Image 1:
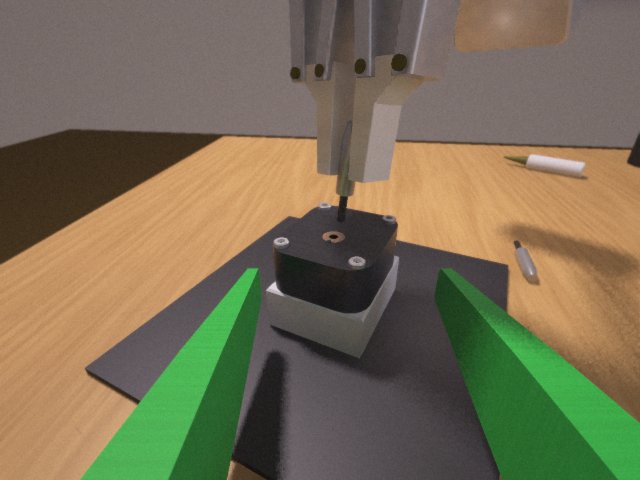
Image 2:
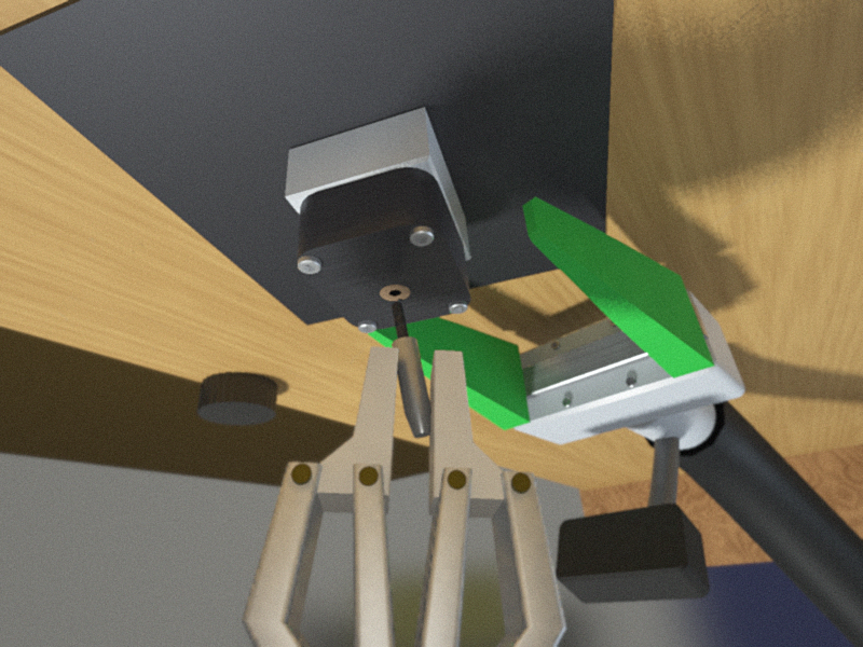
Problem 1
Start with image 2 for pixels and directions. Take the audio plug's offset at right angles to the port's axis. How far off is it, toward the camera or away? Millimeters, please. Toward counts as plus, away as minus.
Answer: +4 mm

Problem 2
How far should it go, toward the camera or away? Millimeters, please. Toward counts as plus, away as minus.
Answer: -4 mm

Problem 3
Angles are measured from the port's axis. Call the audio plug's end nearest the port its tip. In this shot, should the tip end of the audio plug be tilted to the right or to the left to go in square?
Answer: It should be tilted to the right.

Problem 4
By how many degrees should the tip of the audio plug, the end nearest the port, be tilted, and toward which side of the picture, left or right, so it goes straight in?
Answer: 7° to the right

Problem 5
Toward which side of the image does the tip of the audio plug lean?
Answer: Left
